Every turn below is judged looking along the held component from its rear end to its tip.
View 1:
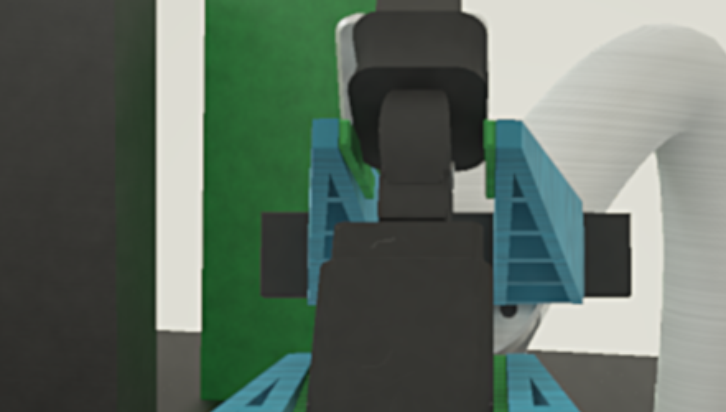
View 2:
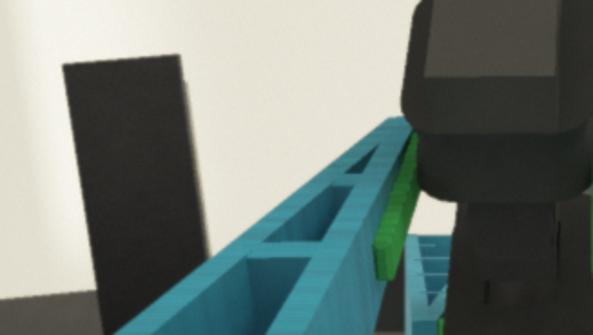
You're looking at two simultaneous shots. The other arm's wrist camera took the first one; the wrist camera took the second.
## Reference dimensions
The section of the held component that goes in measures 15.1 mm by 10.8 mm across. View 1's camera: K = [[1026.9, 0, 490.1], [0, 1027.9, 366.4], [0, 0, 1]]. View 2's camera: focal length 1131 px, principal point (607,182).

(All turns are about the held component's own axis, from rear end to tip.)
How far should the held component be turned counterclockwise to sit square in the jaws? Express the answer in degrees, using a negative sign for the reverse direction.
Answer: 0
